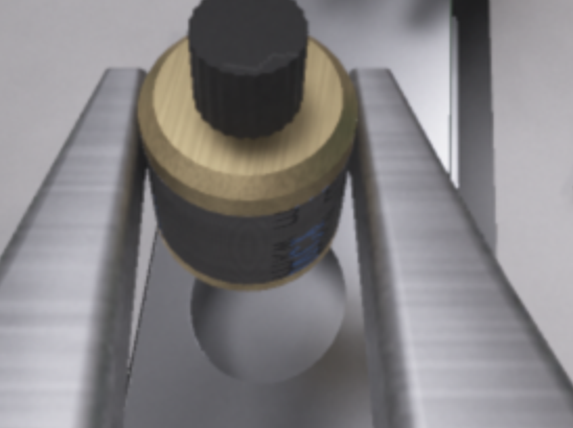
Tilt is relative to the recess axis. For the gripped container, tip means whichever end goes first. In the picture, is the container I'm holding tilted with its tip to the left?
Yes
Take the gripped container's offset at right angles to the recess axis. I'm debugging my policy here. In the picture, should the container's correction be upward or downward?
Downward
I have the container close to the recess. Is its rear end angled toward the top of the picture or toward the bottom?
Top
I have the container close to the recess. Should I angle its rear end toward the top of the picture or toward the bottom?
Bottom
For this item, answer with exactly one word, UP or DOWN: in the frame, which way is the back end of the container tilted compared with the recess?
UP
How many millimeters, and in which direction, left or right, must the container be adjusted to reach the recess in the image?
7.1 mm, left
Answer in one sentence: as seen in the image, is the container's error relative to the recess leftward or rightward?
Its error is rightward.
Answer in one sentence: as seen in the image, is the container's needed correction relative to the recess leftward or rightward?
Its needed correction is leftward.
